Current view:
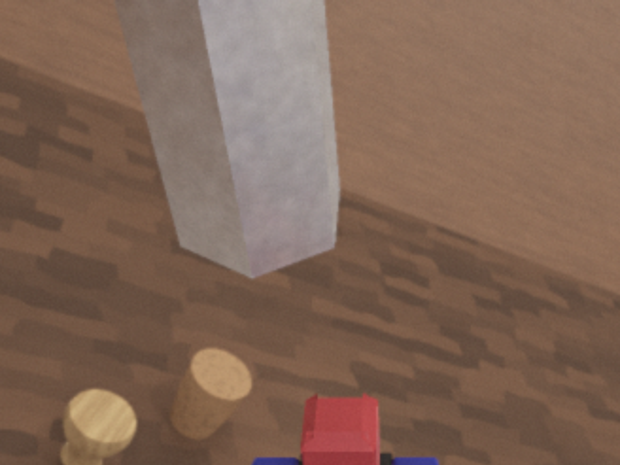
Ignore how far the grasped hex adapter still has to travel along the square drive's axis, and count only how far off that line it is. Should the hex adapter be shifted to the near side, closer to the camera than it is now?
Yes
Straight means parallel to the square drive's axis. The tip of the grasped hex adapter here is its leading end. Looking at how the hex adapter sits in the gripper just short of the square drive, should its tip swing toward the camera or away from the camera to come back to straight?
Its tip should swing 5° toward the camera.
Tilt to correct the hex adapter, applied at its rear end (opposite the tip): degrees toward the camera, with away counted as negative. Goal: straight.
-5°
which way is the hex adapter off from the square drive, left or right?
left
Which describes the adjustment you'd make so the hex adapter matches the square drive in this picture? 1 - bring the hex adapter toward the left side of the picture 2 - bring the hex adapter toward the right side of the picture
2
